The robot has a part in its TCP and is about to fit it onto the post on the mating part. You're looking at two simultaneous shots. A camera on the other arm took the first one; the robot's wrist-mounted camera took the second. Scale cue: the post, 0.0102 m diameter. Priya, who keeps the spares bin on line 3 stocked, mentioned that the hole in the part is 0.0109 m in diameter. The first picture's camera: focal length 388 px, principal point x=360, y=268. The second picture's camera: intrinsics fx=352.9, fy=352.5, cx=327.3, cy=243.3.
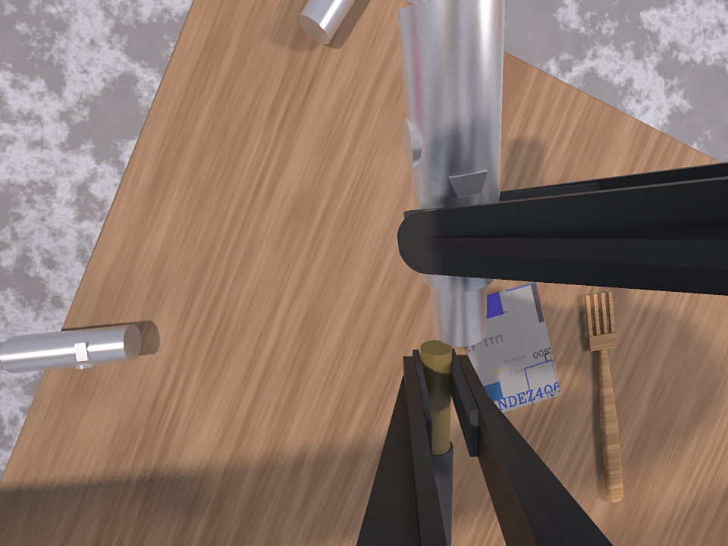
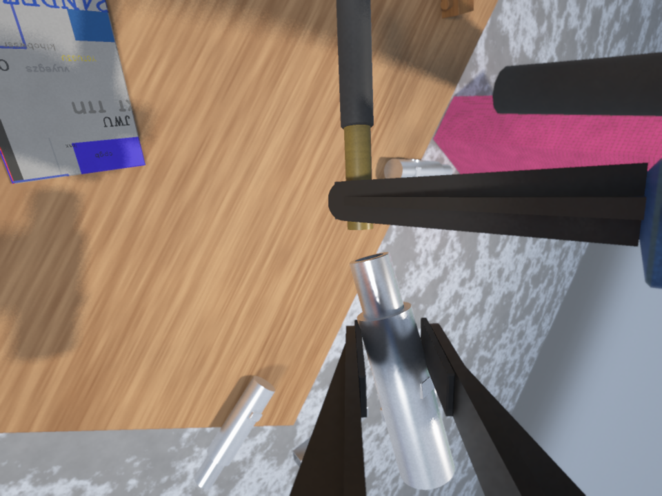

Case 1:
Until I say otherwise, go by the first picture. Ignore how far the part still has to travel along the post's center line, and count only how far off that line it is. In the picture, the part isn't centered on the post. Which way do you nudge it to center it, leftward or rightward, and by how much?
Leftward, 7.1 mm
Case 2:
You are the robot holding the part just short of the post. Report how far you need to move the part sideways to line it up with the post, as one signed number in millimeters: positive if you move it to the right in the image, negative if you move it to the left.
-7.1 mm
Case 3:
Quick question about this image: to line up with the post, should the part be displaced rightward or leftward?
It should be displaced leftward.
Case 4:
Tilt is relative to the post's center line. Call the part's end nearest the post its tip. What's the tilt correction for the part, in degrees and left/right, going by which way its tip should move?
3° left
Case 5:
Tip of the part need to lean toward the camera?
Yes
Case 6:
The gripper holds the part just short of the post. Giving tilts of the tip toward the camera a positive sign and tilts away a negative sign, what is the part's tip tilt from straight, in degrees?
-13°
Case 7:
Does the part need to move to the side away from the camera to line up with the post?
Yes
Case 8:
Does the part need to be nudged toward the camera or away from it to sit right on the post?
Away from it
